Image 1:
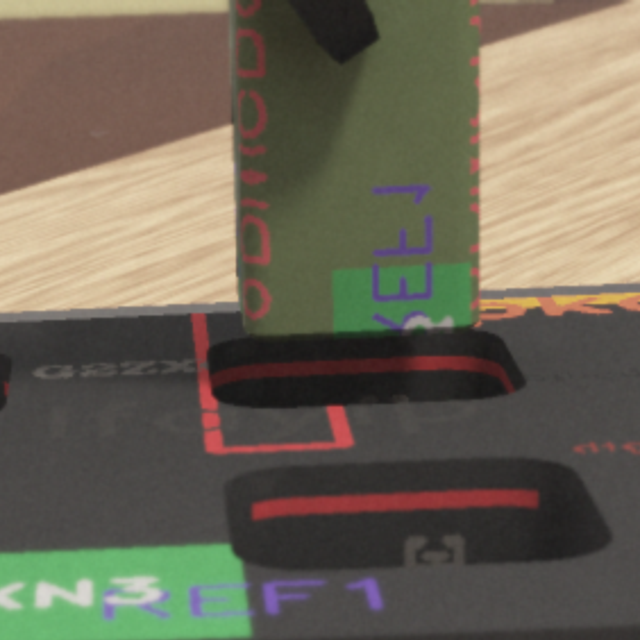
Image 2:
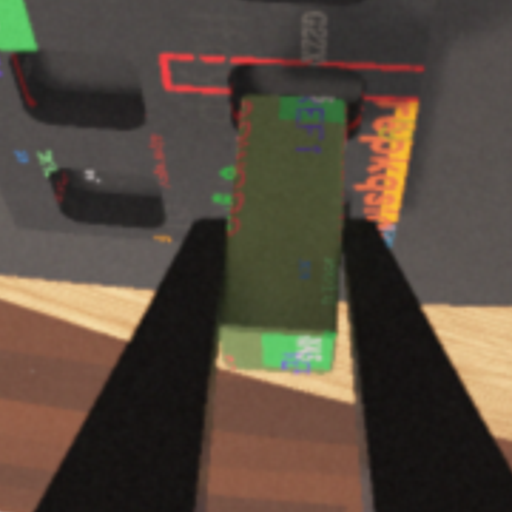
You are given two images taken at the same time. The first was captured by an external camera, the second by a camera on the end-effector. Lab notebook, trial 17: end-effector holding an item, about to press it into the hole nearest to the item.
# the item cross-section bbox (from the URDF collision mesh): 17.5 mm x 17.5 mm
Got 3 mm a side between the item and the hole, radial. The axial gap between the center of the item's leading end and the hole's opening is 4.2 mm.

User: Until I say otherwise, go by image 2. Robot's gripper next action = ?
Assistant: It's lined up and straight, so push it straight in.
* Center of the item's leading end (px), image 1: (354, 313)
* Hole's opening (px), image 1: (360, 366)
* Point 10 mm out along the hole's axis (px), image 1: (359, 238)
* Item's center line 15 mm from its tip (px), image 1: (351, 117)
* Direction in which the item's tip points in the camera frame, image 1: [0.06, 0.94, 0.34]
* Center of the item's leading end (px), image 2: (294, 122)
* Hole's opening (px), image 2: (296, 104)
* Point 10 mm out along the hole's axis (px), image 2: (292, 152)
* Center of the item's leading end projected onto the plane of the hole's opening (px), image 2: (295, 103)
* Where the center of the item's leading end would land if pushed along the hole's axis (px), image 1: (355, 367)
